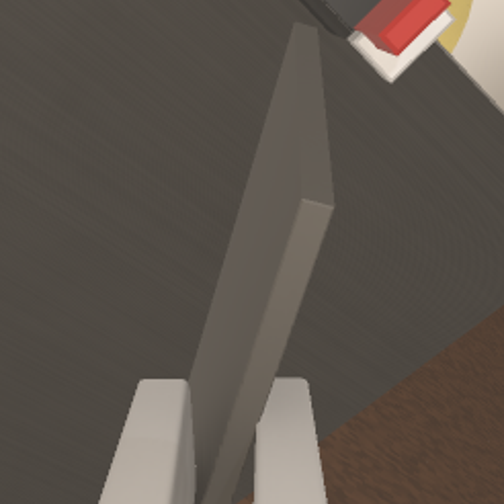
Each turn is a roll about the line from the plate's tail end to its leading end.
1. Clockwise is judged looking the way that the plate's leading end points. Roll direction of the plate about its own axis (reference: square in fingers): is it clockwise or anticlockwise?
clockwise
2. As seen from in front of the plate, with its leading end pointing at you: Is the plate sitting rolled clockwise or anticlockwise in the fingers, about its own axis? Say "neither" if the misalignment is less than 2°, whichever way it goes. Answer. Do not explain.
anticlockwise
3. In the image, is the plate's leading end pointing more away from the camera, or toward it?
away
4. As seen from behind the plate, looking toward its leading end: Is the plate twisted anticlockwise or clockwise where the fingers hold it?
clockwise
